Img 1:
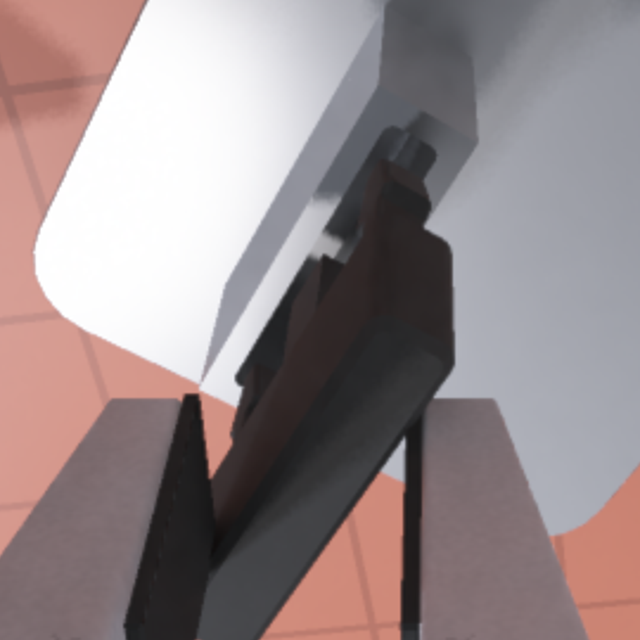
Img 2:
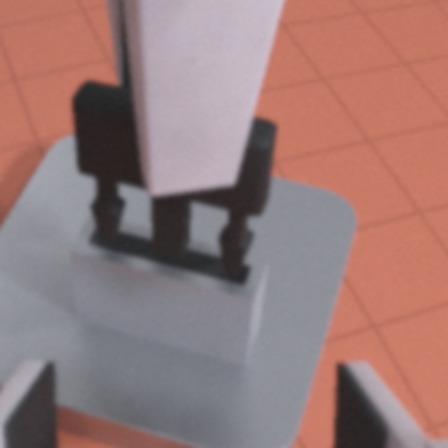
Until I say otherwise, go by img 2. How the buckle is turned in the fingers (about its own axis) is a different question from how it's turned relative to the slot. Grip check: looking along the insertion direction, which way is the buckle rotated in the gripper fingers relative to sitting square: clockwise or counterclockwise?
Clockwise
